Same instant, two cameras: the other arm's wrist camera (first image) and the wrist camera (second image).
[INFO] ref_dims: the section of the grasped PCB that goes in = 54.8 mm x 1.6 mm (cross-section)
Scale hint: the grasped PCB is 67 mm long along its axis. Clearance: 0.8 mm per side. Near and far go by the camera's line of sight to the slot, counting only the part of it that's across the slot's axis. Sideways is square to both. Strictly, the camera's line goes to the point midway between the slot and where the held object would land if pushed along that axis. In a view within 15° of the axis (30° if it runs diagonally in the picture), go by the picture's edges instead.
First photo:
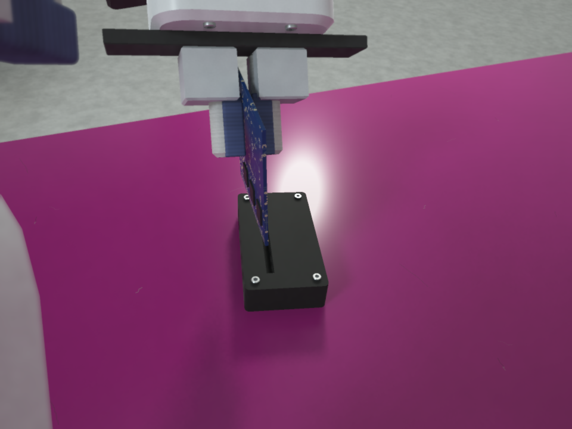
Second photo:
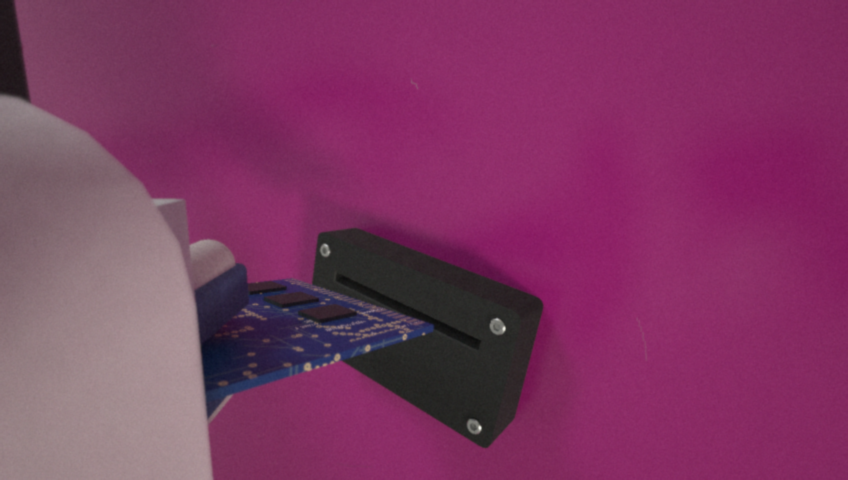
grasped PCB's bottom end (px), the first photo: (253, 207)
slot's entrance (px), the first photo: (265, 234)
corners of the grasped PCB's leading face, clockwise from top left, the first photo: (241, 175), (243, 174), (268, 244), (264, 245)
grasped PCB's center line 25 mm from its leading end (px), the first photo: (251, 169)
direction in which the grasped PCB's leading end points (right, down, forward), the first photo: [-0.01, 0.71, 0.71]
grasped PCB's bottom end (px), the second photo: (353, 300)
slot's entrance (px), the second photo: (399, 307)
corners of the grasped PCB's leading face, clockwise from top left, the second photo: (294, 278), (431, 323), (430, 330), (294, 283)
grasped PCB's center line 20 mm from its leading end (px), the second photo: (287, 312)
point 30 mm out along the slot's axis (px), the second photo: (324, 336)
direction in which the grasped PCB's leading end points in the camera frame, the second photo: [0.63, -0.01, 0.78]
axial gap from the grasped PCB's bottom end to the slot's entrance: 20 mm
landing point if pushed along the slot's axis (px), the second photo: (400, 285)
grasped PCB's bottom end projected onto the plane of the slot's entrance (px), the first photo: (252, 236)

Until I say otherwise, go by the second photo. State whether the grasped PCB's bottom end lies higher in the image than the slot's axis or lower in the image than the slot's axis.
higher

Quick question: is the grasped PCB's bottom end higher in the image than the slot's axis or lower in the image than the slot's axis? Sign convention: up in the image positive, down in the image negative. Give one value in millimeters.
+6

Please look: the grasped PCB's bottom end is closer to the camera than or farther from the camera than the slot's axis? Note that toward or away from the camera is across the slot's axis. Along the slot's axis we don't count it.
closer

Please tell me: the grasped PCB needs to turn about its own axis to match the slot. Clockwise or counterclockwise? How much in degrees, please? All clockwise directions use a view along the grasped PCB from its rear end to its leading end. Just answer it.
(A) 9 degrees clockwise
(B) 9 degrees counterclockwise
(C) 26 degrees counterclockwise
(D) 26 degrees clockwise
A

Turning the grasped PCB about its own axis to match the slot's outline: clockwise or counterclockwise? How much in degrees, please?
9 degrees clockwise

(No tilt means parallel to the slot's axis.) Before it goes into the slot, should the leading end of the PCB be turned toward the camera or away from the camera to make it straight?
away

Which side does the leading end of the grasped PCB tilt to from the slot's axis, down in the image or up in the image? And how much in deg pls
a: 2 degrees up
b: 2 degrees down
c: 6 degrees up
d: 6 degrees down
d

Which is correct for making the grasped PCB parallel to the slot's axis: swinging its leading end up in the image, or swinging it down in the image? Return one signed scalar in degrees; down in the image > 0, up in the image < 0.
-6
